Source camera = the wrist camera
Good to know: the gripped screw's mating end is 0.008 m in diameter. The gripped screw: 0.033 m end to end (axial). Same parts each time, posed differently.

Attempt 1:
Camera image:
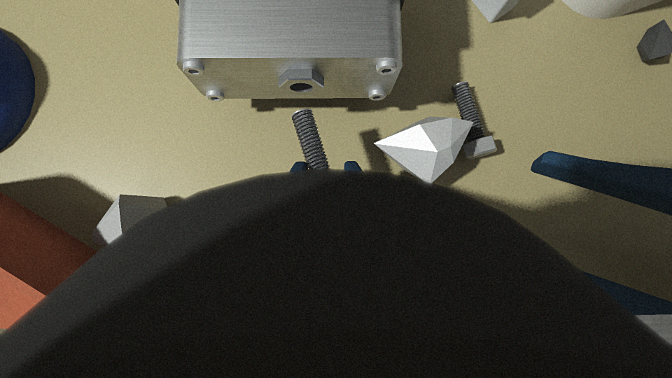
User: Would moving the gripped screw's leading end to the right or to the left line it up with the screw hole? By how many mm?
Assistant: 0.0 mm
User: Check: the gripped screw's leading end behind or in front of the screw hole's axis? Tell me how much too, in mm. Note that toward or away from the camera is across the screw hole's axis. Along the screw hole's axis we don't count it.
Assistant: 0.0 mm
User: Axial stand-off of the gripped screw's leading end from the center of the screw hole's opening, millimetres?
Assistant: 9.3 mm

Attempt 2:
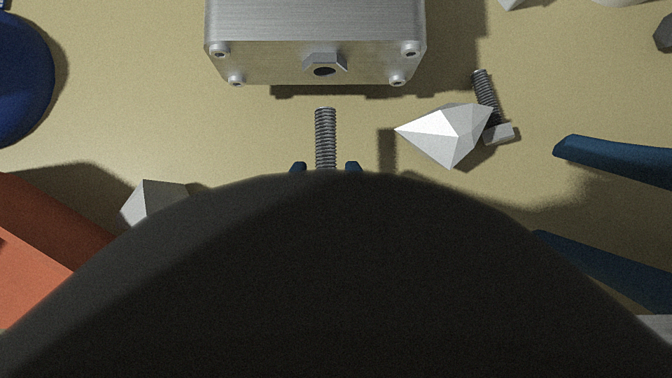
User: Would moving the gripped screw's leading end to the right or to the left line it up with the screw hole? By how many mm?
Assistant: 0.0 mm
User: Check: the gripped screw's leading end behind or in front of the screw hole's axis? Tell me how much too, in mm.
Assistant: 0.0 mm
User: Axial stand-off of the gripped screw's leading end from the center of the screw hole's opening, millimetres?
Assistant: 14.2 mm

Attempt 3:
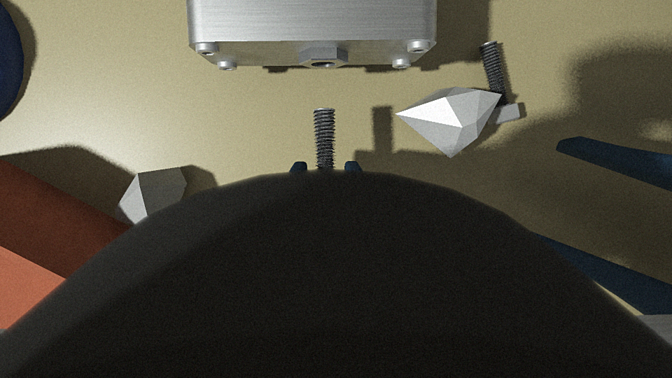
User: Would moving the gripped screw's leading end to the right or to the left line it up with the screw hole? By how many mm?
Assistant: right, 0.2 mm
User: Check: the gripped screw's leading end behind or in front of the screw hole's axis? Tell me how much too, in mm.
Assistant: behind, 2.8 mm
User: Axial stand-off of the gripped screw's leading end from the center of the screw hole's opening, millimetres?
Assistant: 14.4 mm

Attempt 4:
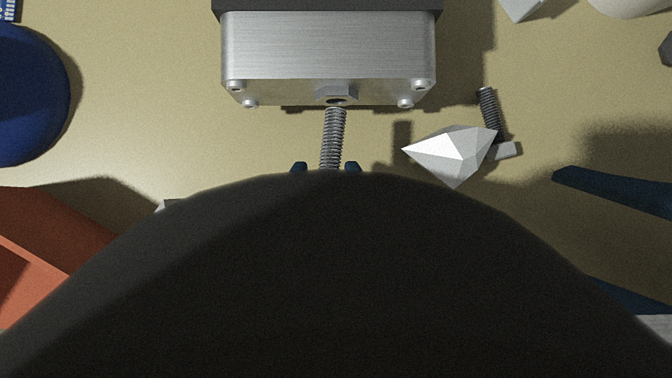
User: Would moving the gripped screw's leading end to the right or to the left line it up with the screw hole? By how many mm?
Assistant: right, 0.2 mm
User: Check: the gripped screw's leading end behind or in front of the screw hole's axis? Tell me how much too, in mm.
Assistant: in front, 6.5 mm
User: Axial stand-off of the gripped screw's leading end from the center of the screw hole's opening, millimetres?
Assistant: 5.0 mm

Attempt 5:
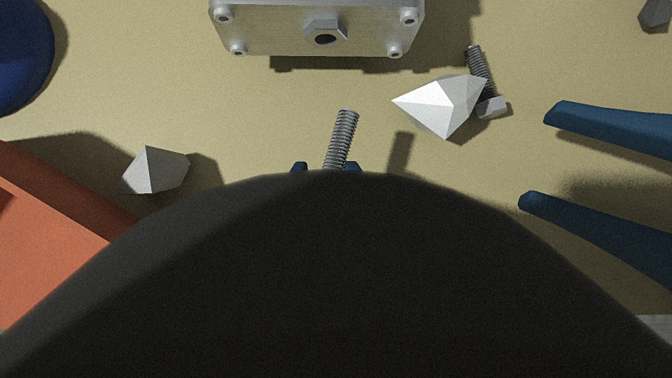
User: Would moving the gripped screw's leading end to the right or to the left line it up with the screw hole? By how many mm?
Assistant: left, 8.2 mm
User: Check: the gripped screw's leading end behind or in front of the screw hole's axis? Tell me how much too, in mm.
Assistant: in front, 1.7 mm
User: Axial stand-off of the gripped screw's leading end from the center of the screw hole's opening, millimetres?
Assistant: 28.8 mm

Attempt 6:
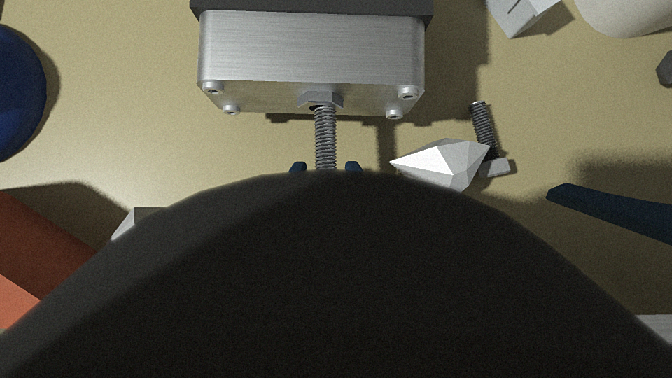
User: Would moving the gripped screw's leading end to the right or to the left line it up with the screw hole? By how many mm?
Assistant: left, 1.8 mm
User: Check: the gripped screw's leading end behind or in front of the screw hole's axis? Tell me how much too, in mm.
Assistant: behind, 0.4 mm
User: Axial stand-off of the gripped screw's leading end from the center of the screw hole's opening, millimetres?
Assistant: 0.3 mm
